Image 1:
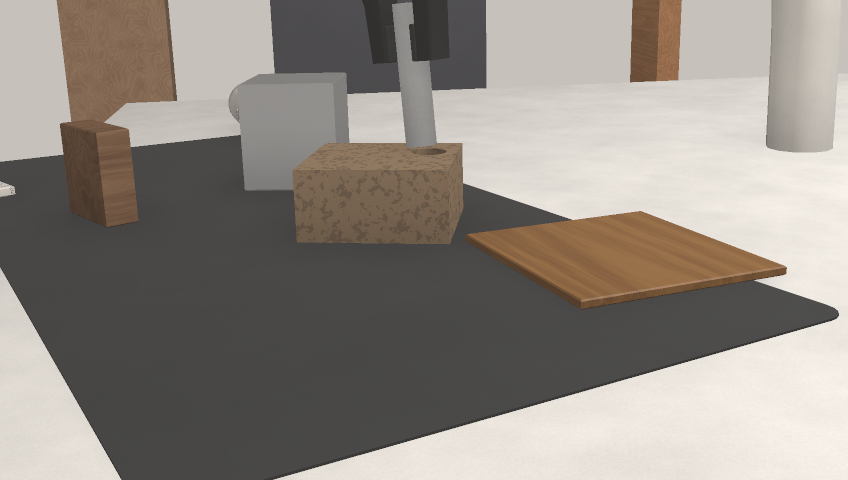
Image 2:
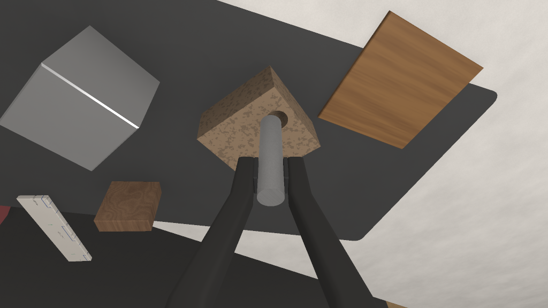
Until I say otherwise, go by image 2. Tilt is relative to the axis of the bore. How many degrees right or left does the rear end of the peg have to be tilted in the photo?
5° right.
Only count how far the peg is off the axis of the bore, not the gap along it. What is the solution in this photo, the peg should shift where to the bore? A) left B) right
B
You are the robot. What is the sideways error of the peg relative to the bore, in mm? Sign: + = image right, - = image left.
-4.4 mm
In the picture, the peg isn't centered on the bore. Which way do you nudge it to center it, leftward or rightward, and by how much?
Rightward, 4.4 mm
